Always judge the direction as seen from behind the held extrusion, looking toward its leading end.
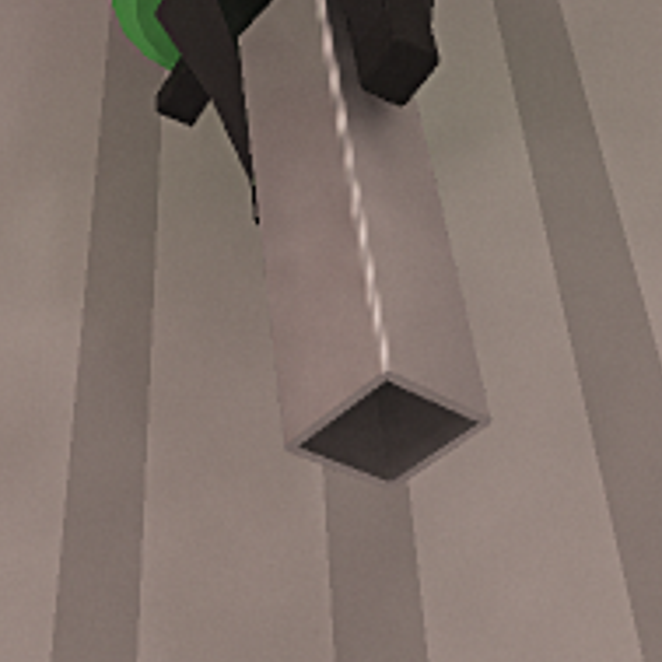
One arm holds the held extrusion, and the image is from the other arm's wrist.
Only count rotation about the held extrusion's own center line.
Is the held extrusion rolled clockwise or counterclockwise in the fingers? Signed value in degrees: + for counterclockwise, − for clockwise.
8.8
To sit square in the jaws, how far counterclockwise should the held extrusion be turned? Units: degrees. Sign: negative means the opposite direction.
-8.8
